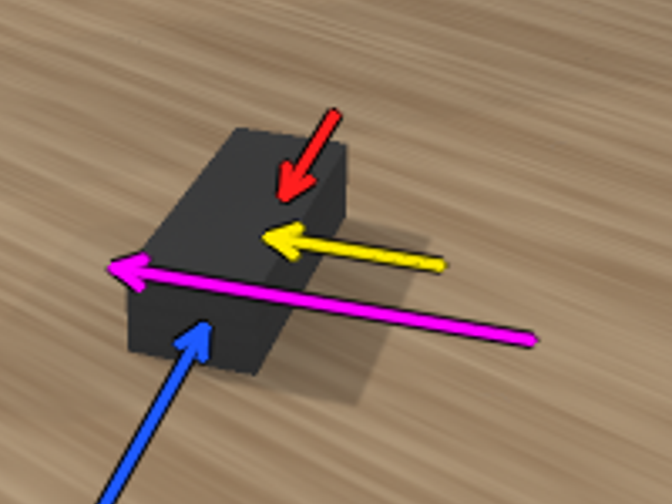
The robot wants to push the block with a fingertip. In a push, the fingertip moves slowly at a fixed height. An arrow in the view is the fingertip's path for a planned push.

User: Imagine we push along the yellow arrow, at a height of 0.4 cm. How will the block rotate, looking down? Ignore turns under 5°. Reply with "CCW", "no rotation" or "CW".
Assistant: CCW
